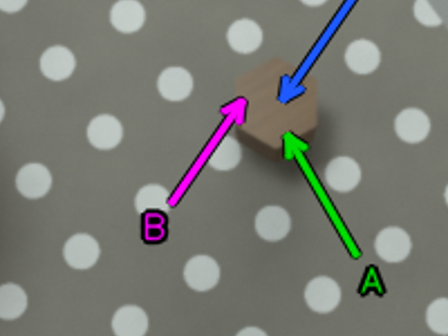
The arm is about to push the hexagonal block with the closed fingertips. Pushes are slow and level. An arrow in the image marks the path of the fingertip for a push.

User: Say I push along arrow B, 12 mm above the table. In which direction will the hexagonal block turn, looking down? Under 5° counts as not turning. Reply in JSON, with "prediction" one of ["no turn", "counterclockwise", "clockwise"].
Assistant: {"prediction": "clockwise"}
